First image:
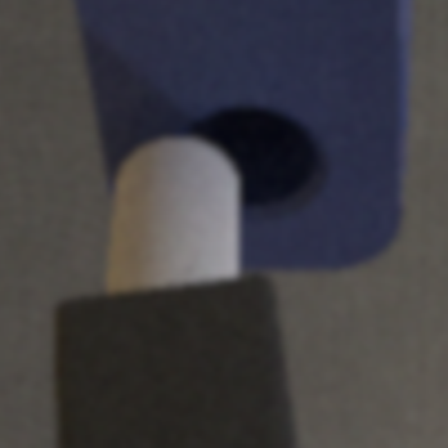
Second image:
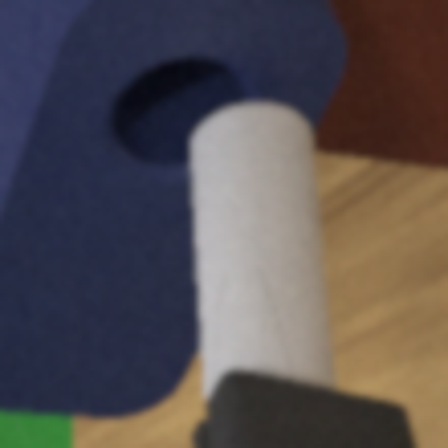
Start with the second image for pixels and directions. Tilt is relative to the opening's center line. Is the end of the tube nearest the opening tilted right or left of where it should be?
right

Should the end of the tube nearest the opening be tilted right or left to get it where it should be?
left

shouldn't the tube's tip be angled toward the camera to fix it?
no

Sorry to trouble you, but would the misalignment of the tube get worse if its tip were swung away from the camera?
No

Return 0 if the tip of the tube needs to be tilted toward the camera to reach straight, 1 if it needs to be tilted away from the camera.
1

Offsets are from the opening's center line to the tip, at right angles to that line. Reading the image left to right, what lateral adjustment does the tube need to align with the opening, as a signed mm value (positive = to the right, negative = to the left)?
-5 mm

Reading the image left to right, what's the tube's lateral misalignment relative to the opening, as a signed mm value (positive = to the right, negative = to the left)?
+5 mm

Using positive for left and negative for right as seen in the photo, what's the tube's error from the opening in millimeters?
-5 mm

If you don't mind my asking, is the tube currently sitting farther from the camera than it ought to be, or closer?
farther

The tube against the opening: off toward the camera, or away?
away

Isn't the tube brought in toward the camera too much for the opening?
No
